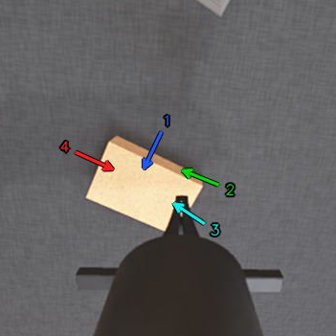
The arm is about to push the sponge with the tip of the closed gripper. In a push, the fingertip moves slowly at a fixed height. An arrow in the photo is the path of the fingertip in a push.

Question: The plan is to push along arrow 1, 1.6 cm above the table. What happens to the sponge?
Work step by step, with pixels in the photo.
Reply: The push goes from (161, 132) to (144, 167).
In the photo, it goes mostly down.
The center of mass is at (146, 186).
The push's line passes left of the center of mass.
Pushing down, left of the center of mass, turns it counterclockwise.
Answer: It slides, and turns counterclockwise by about 10° (seen from above).
